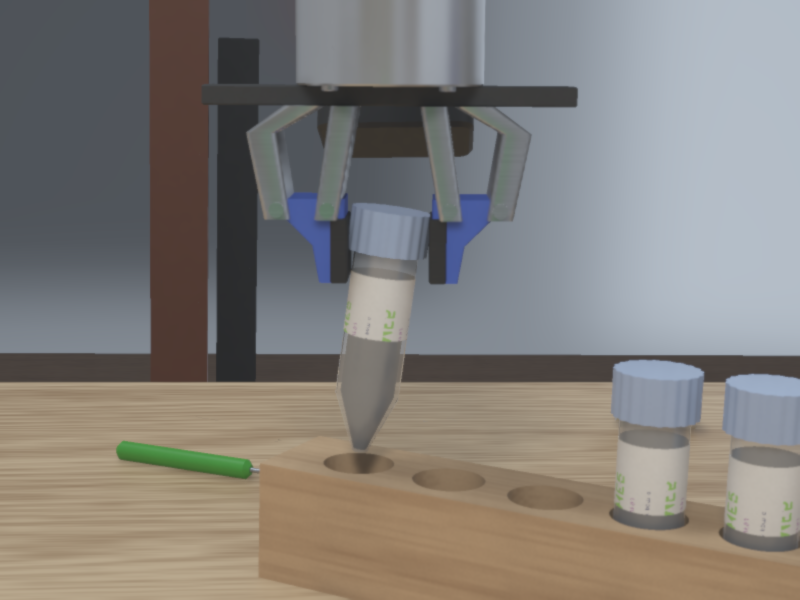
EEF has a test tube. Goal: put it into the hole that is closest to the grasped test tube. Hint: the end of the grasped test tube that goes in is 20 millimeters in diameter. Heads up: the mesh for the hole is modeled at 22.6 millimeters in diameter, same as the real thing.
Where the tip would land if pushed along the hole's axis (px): (359, 463)
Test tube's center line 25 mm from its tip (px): (369, 374)

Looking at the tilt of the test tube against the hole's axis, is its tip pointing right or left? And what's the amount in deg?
6 deg left

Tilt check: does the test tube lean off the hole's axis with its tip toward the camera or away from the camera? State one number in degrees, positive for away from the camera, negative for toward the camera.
0

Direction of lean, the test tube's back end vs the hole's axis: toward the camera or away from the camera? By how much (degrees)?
0 deg
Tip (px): (359, 450)
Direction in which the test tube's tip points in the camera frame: [-0.14, 0.98, 0.17]
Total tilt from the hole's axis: 6 deg
